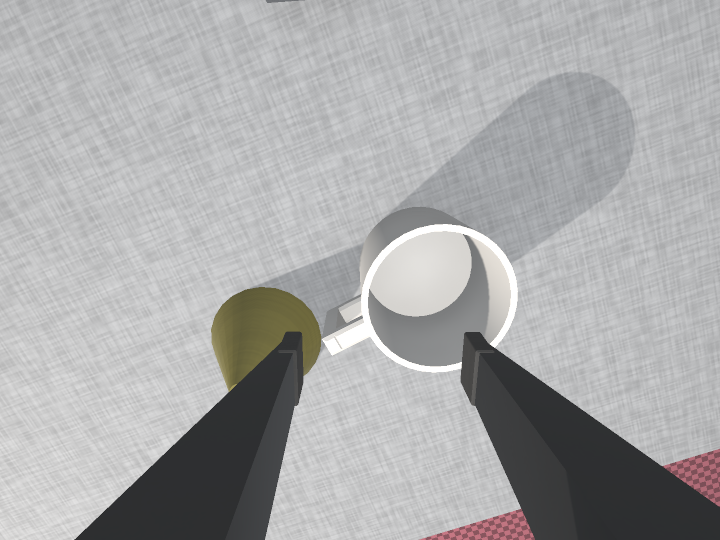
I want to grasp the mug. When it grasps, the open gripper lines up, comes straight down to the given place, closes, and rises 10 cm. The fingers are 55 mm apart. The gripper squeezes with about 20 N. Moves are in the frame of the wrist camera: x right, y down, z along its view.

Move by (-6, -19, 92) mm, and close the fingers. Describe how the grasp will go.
It's held firmly, and lifts cleanly.

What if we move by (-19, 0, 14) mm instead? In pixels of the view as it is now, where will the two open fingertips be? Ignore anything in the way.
(257, 349) and (401, 349)

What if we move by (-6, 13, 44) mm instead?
(304, 365) and (424, 365)
